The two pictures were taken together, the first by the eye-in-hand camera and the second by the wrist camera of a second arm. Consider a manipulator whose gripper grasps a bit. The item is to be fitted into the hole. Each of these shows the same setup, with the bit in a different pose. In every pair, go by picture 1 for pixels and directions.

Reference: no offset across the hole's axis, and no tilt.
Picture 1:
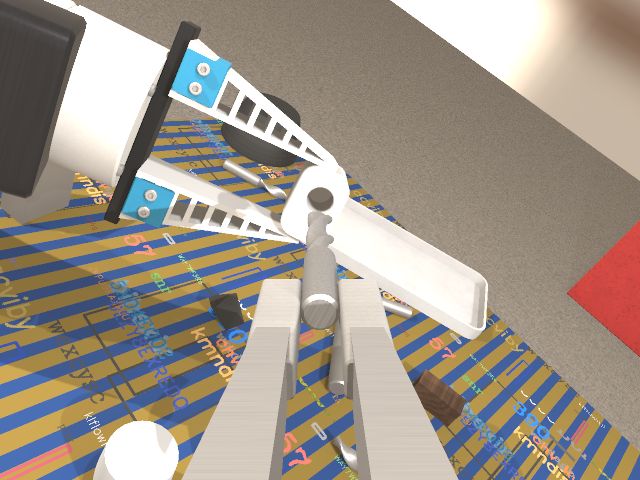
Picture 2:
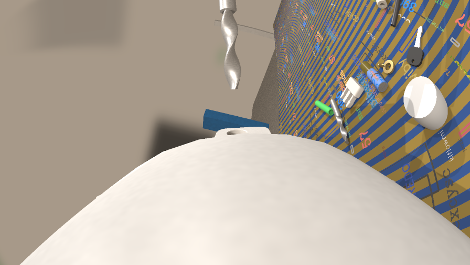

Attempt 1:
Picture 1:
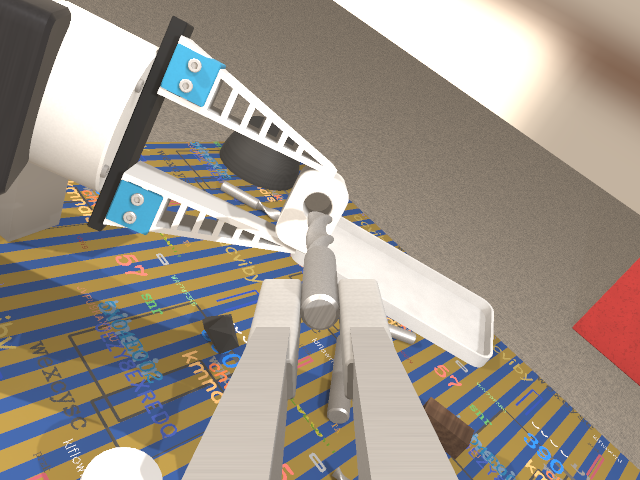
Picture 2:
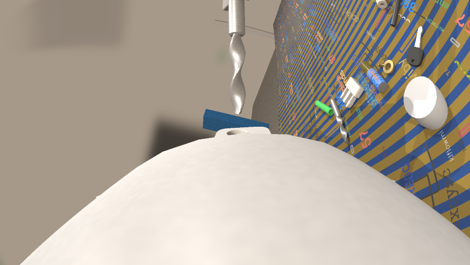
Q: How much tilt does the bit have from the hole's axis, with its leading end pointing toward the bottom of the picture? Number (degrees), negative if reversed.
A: -3.8

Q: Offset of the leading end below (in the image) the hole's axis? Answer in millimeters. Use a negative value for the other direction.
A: 2

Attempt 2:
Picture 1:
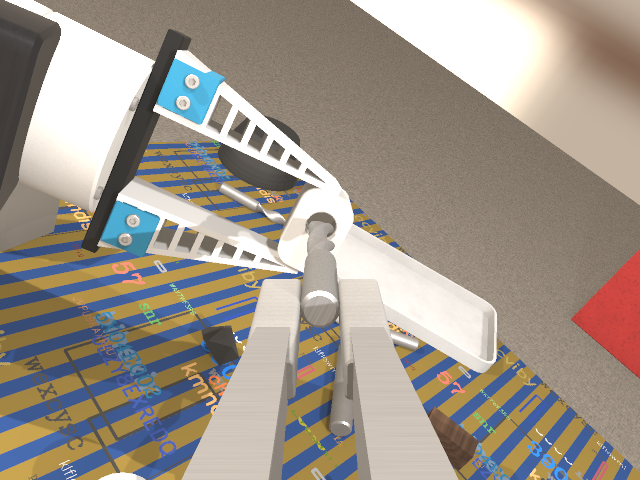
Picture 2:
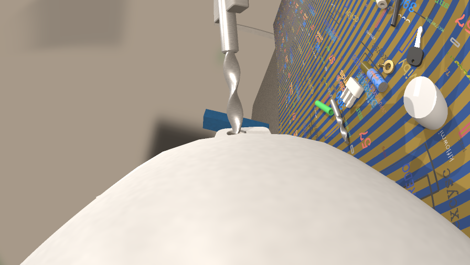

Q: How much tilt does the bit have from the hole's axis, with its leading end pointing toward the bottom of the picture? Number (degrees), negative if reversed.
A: 0.5

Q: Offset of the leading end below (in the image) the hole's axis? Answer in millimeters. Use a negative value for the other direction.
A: 0

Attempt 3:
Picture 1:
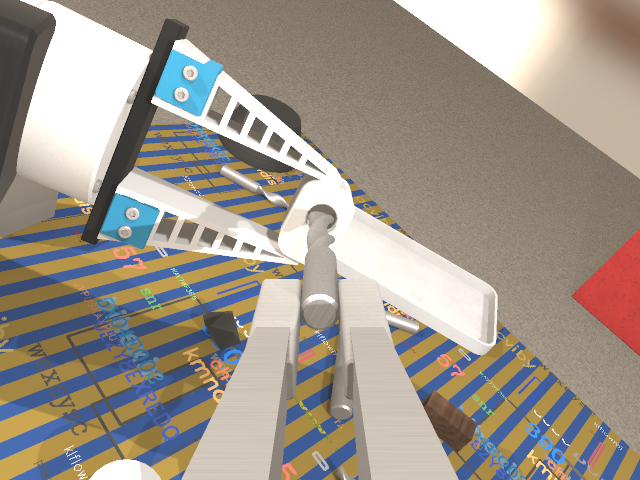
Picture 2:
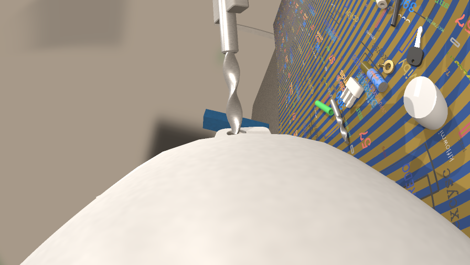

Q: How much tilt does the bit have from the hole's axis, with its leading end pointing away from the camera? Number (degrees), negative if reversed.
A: 0.0

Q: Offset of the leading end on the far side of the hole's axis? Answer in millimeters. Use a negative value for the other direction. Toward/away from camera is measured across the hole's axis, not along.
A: -1
